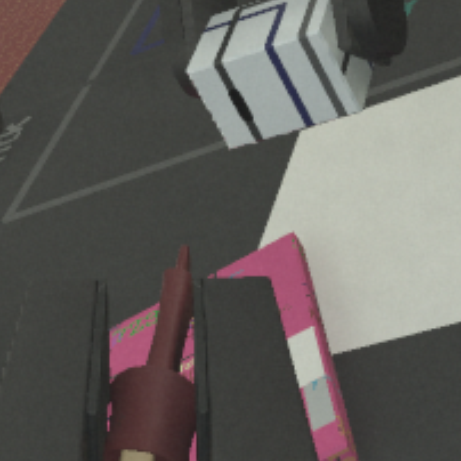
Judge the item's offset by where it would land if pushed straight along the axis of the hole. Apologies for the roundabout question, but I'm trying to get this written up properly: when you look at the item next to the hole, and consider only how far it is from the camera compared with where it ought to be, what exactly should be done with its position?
Move it farther from the camera
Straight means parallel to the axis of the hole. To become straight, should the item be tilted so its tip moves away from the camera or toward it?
It should be tilted so its tip moves away from the camera.
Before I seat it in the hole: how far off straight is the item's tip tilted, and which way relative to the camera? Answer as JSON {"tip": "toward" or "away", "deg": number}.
{"tip": "toward", "deg": 8.7}
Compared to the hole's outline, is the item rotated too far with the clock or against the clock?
with
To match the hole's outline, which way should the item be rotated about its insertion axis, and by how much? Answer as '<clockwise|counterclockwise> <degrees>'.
counterclockwise 27.2
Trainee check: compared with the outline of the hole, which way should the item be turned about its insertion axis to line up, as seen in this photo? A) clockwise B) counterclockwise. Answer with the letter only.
B
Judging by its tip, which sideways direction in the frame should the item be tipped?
Right
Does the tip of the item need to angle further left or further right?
Further right
